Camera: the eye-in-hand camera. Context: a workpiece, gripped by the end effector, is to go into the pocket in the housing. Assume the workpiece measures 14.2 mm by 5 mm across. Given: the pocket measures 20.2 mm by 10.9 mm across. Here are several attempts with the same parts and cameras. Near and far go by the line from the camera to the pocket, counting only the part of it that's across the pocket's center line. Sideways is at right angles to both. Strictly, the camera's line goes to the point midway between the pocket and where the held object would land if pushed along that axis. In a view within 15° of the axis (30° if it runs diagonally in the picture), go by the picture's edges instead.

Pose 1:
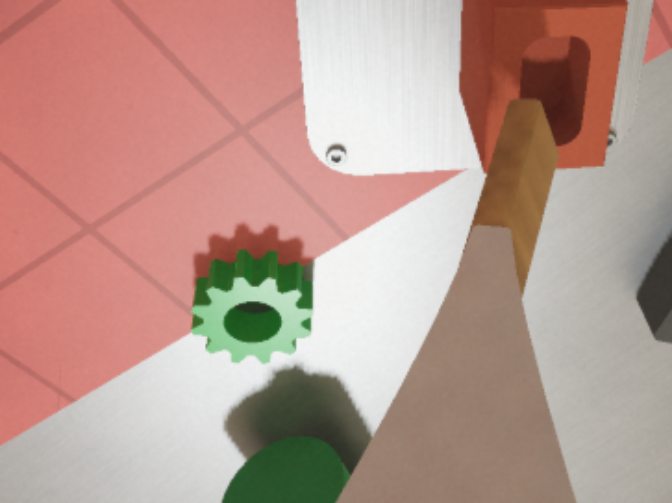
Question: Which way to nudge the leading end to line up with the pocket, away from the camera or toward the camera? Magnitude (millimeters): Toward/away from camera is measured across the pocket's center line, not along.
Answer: away, 2.0 mm
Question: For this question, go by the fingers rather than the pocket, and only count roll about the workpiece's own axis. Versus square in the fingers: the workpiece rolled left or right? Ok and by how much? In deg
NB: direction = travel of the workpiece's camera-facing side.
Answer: left, 12°
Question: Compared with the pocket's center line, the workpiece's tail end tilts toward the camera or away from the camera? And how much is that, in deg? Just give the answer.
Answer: away, 14°
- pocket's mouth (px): [552, 94]

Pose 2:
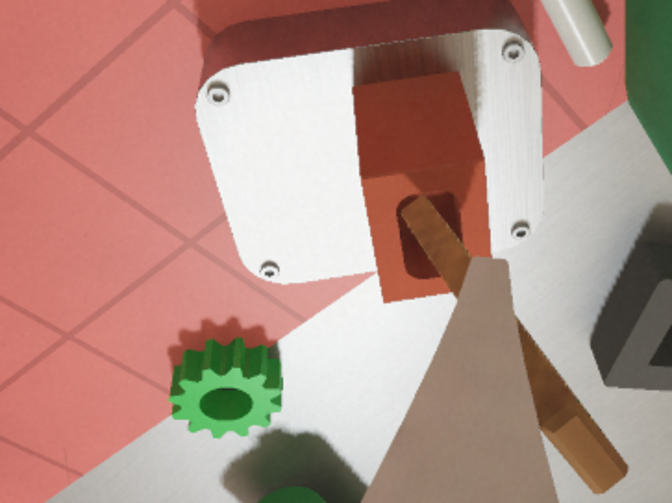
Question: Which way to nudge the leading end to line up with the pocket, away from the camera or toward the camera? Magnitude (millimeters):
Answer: away, 5.6 mm
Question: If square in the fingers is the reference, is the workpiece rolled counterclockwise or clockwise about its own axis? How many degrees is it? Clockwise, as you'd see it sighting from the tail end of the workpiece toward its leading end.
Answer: counterclockwise, 30°
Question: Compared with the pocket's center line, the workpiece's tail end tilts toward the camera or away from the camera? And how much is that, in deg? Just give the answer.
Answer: toward, 12°
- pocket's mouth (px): [431, 236]

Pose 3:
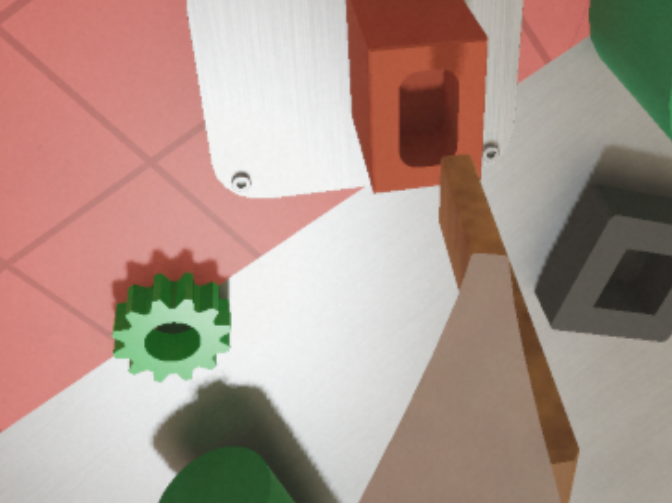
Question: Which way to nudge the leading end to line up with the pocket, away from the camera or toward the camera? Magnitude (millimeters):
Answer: toward, 1.9 mm
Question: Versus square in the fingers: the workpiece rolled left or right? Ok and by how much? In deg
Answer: 0°
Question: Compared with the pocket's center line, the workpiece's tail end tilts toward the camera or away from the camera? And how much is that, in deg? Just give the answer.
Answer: away, 1°
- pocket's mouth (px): [428, 120]

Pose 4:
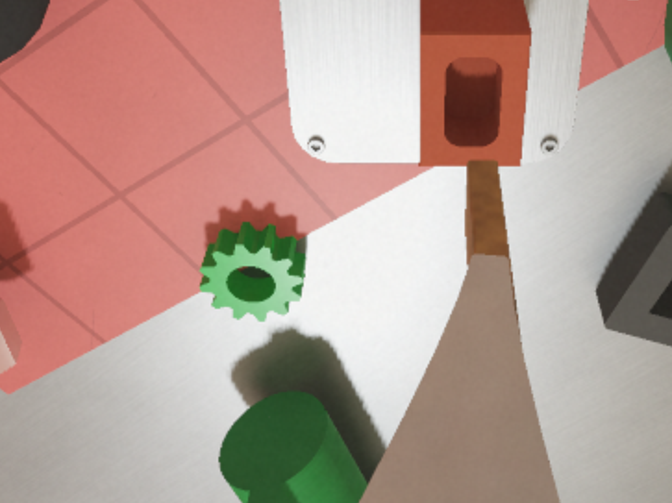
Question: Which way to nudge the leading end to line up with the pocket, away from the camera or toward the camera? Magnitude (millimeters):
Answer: away, 0.5 mm
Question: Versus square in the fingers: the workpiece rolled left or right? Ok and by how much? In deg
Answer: 0°
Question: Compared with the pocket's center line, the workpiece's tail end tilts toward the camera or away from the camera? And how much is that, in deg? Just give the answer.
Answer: 0°
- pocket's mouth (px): [472, 103]

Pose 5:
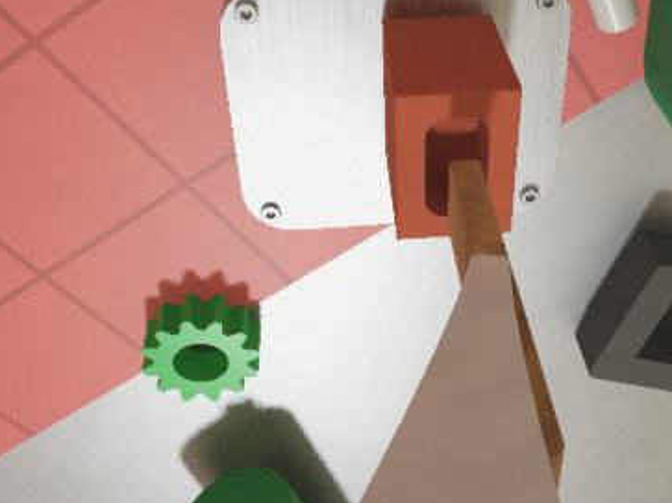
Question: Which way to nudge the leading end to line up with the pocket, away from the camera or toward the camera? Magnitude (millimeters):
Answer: 0.0 mm
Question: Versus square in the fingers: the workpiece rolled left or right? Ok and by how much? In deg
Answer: 0°
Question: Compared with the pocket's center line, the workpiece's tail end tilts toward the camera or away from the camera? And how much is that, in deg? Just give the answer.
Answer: 0°
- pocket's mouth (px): [456, 169]

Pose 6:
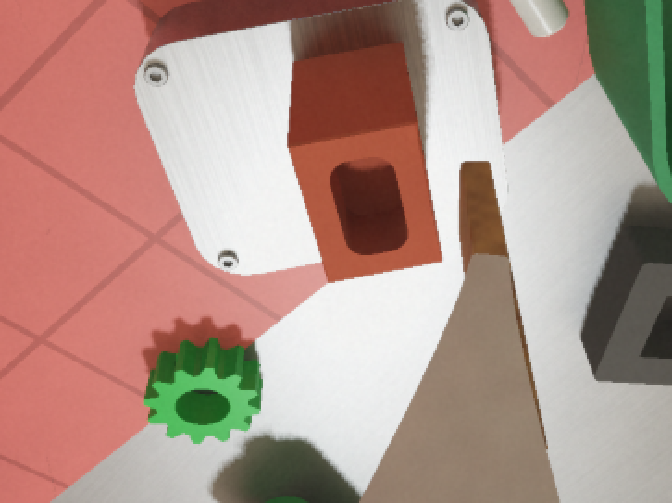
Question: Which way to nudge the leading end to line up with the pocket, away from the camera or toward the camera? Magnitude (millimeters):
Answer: away, 1.8 mm
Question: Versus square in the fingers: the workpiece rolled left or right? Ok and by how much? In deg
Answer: 0°
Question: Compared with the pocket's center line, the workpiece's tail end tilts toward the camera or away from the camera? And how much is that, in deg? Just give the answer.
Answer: toward, 1°
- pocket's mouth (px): [370, 208]
